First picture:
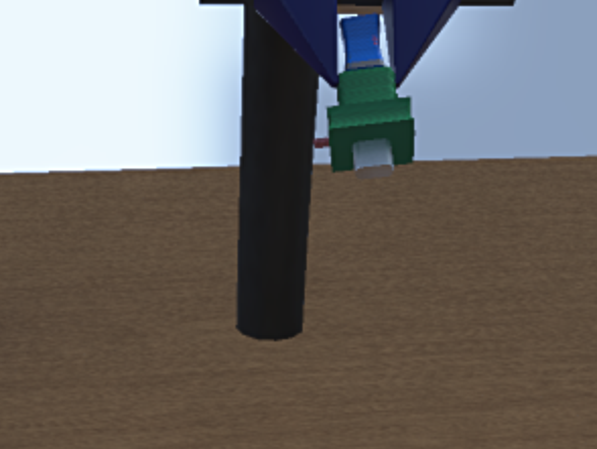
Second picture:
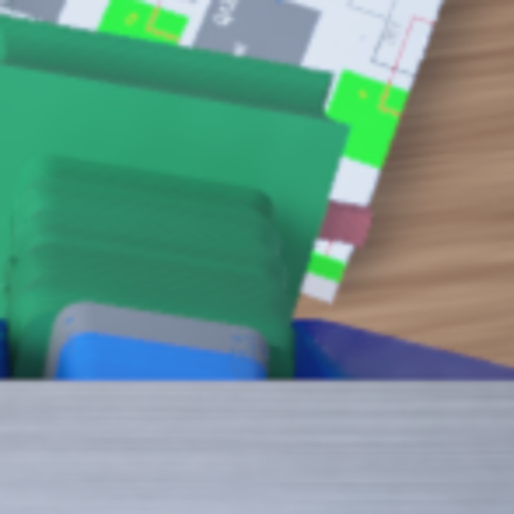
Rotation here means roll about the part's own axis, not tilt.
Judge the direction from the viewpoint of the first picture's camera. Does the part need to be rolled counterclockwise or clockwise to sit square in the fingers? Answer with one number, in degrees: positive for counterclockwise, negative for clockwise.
-10
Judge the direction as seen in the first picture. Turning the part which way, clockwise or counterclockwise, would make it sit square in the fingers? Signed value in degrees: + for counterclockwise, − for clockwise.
-10
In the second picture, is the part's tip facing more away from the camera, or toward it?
Away
